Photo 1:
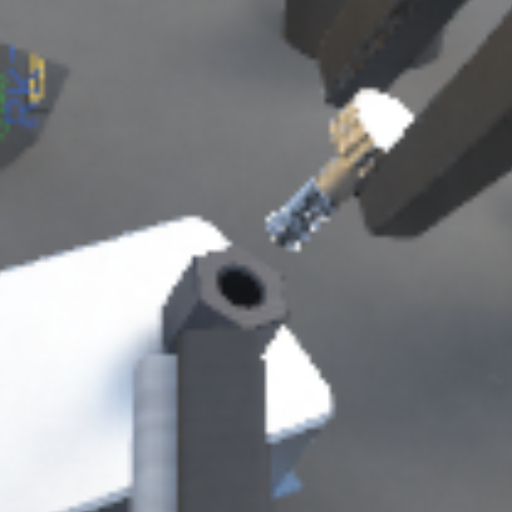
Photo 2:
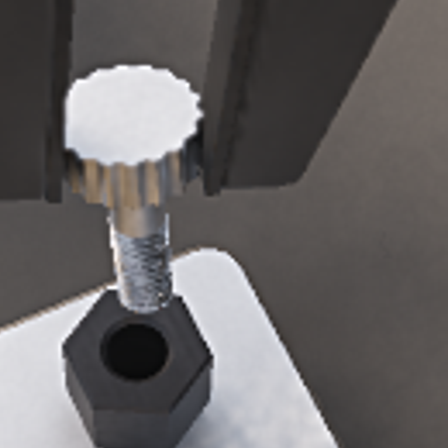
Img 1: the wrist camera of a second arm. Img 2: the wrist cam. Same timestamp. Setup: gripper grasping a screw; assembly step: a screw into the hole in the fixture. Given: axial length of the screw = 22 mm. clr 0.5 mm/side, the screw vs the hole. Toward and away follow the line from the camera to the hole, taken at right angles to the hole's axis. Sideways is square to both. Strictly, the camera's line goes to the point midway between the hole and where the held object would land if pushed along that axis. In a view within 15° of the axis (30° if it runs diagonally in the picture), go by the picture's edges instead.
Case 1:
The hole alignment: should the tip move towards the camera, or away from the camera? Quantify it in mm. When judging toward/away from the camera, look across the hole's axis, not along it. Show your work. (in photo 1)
Photo 1: tip at (281, 235), hole at (241, 286)
Photo 2: tip at (146, 293), hole at (137, 349)
Let g be the gap along the axis, d the offset away from photo 1's camera, and s the offset to the right in photo 1
s ≈ 0.7 mm
In photo 1 it looks 8.1 mm out along the axis: 0.71 g + 0.7 d = 8.1
In photo 2 it looks 0.9 mm across the axis (right is positive): -0.79 d + 0.61 s = 0.9
Solving: g = 12.0 mm, d = -0.6 mm
So: Away, 0.6 mm

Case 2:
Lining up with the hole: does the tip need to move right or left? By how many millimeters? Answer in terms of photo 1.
Left, 0.7 mm

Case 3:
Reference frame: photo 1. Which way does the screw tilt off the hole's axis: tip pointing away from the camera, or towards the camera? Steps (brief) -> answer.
Tip at (281, 235)
20 mm back along its center line: (384, 136)
If it were straight, that would be at (349, 134)
The difference has a component of 23.0 px away from the camera
At about 5.39 px/mm, that's 23.0 / 5.39 = 4.3 mm
Its tail end leans asin(4.3 / 20) = 12° that way, so its tip points towards the camera
So: Towards

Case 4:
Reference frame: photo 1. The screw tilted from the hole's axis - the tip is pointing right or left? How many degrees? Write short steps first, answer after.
Tip at (281, 235)
20 mm back along its center line: (384, 136)
If it were straight, that would be at (349, 134)
The difference has a component of 30.7 px right
At about 8.31 px/mm, that's 30.7 / 8.31 = 3.7 mm
Its tail end leans asin(3.7 / 20) = 11° that way, so its tip points left
So: Left, 11 degrees
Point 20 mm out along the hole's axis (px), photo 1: (305, 190)
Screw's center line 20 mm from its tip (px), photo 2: (128, 128)
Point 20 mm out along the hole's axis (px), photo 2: (134, 254)
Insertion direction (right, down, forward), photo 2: [0.08, 0.49, 0.87]
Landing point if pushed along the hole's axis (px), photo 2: (146, 347)
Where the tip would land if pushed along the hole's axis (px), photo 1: (243, 292)

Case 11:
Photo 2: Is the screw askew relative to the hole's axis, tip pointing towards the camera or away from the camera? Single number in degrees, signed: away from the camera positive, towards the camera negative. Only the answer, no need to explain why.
-16

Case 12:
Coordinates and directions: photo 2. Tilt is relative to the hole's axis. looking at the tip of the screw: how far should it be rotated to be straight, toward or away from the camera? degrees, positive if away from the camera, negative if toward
+16°
